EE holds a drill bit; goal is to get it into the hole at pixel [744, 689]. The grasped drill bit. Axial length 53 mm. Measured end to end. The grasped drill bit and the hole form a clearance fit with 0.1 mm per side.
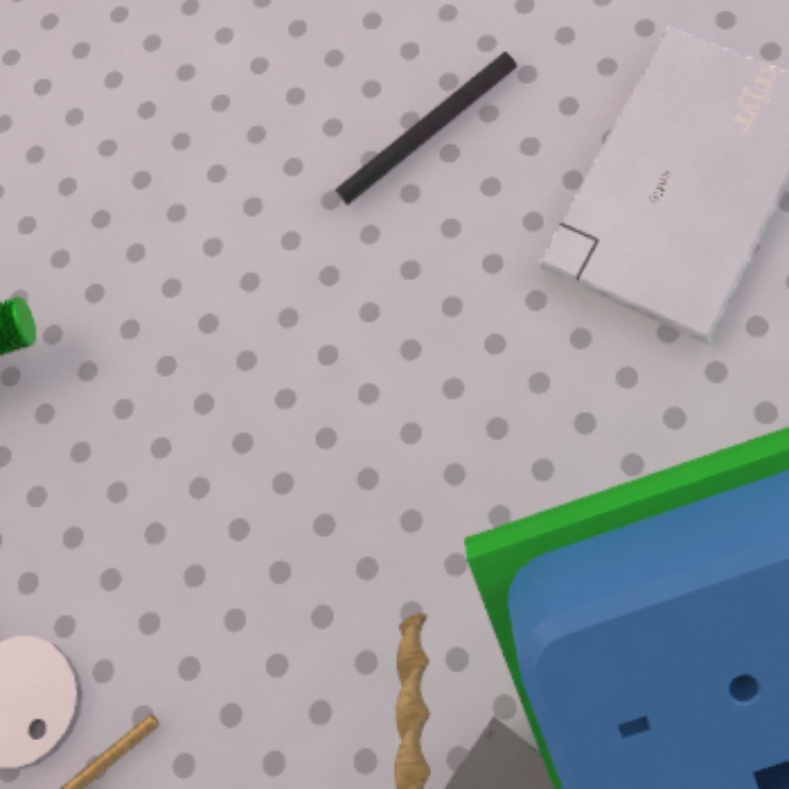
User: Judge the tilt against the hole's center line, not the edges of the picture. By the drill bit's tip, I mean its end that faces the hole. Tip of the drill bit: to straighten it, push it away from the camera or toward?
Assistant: Away
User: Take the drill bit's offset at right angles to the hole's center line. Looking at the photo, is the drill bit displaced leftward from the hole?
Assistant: Yes
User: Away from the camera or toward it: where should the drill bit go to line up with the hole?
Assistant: Away from it
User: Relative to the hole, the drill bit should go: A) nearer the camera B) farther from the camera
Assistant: B
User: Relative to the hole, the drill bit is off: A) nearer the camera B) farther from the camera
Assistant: A
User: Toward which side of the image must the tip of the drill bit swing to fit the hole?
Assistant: Left
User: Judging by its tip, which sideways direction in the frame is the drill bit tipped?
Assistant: Right
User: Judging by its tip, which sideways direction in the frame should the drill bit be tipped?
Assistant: Left
